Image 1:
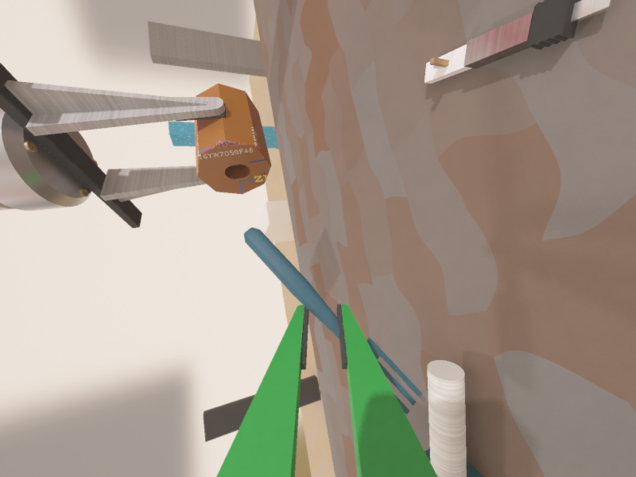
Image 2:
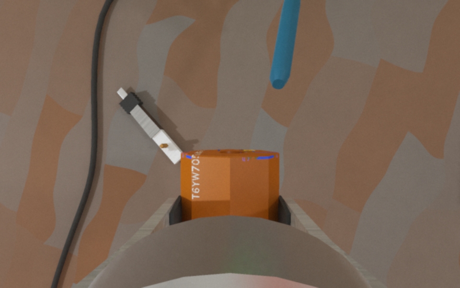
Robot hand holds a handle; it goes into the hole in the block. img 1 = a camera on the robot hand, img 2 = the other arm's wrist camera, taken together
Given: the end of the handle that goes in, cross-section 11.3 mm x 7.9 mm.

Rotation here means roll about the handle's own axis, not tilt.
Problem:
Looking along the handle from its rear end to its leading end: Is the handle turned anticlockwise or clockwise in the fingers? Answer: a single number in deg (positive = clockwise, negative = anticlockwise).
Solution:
+10
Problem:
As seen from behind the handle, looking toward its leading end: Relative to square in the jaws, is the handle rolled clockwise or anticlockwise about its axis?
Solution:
clockwise
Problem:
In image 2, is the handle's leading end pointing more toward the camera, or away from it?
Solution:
toward
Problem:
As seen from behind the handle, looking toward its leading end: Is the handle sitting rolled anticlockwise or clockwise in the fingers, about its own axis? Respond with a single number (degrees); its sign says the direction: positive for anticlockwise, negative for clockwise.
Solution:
-10
